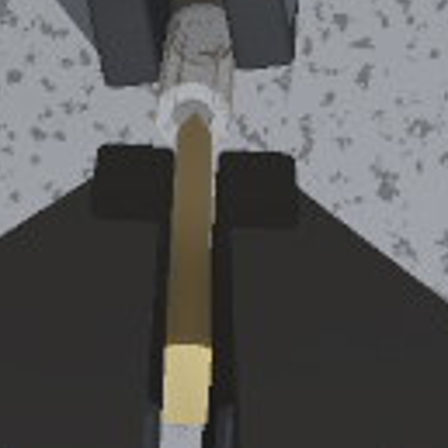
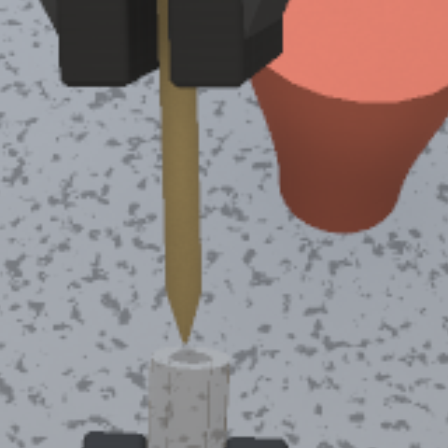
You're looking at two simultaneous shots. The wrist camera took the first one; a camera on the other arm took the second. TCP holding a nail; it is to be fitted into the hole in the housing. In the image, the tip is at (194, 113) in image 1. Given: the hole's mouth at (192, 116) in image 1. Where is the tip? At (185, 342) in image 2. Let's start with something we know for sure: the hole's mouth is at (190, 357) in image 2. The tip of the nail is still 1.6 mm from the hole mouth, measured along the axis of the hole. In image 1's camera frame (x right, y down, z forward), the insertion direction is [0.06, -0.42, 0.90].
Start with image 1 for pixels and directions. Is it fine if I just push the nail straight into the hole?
Not yet. Tilt the nail's rear end 2 deg left and 6 deg away from the camera, pivoting on its tip. Move the nail 0.0013 m away from the camera. Then slide it straight in.
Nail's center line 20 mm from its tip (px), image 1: (190, 233)
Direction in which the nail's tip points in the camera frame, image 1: [0.01, -0.34, 0.94]
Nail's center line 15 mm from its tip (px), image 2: (180, 166)
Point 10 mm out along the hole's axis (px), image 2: (196, 241)
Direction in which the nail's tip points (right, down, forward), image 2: [0.03, 0.96, 0.26]
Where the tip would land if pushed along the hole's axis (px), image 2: (184, 361)
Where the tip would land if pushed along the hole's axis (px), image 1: (195, 104)
